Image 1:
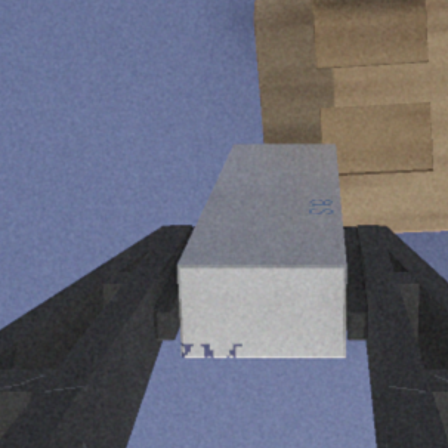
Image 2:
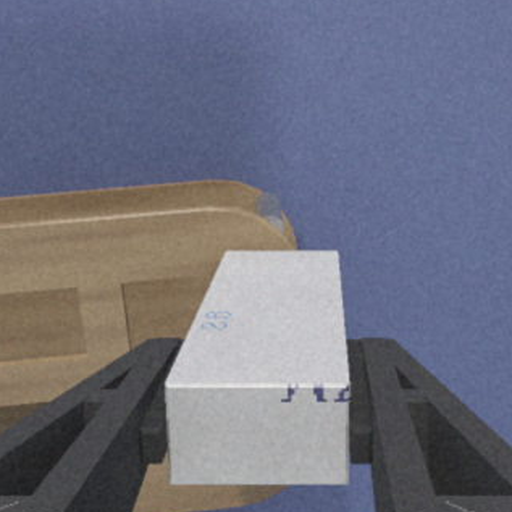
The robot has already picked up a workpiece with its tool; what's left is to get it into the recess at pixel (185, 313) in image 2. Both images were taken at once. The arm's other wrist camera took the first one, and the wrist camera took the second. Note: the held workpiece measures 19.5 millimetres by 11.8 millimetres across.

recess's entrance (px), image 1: (376, 139)
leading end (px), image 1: (285, 173)
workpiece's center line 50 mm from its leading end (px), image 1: (268, 279)
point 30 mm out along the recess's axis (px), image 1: (373, 177)
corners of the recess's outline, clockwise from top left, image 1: (319, 108), (430, 101), (433, 171), (323, 176)
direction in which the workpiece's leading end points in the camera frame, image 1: [0.00, -0.21, 0.98]
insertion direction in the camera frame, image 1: [0.09, -0.17, 0.98]
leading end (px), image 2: (282, 282)
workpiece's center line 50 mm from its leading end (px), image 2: (263, 399)
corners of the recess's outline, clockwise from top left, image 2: (120, 282), (241, 271), (247, 342), (130, 354)
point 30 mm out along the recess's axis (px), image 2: (171, 384)
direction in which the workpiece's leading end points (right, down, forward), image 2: [0.00, -0.21, 0.98]
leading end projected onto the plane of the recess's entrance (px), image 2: (281, 277)
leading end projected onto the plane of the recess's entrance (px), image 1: (287, 169)
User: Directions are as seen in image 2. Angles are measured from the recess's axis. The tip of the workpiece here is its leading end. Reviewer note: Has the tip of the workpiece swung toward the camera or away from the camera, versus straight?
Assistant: The tip has swung 2° away from the camera.
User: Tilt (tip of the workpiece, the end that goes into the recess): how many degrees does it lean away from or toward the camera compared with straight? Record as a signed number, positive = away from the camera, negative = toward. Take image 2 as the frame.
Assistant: 2°
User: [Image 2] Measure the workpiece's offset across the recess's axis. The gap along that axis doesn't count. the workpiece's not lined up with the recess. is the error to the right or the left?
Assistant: to the right
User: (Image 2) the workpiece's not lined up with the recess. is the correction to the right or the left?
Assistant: to the left
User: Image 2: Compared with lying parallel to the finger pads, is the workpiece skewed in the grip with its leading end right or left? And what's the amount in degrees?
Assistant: 0°
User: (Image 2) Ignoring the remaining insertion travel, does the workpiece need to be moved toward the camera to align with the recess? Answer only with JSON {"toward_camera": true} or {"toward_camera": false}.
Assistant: {"toward_camera": false}
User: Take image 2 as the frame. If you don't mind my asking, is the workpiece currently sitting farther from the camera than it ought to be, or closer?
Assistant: closer
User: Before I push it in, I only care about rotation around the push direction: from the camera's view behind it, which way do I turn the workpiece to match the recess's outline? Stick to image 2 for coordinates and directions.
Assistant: Counterclockwise
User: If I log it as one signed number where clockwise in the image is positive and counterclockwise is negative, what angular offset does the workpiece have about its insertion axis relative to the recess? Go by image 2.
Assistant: 4°
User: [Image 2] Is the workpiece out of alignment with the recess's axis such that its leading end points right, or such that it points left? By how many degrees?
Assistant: right, 5°
